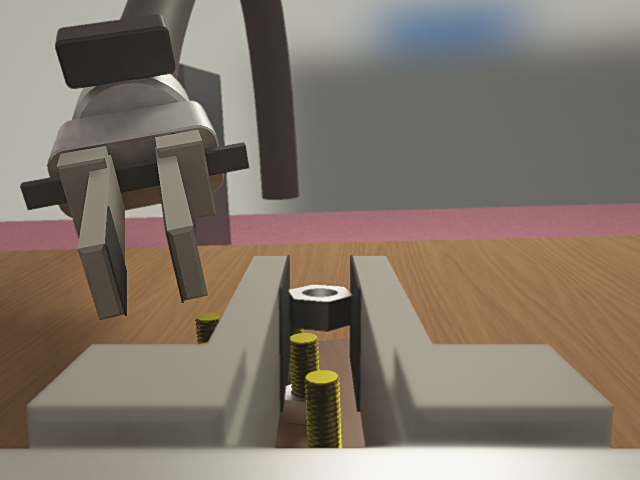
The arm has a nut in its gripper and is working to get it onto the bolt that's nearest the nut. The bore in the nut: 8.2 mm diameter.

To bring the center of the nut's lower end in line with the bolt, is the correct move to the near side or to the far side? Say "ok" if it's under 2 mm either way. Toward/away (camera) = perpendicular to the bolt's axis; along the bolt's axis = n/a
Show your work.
Bottom at (320, 322), bolt at (321, 376)
Gap along the axis ≈ 13.2 mm
Pushed straight on, it lands at (322, 378)
Its miss has a component of 1.7 px to the near side
Scale that way ≈ 1.78 px/mm
Offset = 1.7 / 1.78 = 1.0 mm
Answer: ok
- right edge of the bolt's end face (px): (338, 375)
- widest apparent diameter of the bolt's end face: 34 px
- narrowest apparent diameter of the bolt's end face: 13 px
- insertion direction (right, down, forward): [0.04, 0.98, 0.19]
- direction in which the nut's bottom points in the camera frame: [0.00, 0.99, 0.17]
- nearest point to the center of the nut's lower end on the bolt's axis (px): (319, 321)
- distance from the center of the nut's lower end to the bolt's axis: 0.9 mm
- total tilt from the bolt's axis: 3°
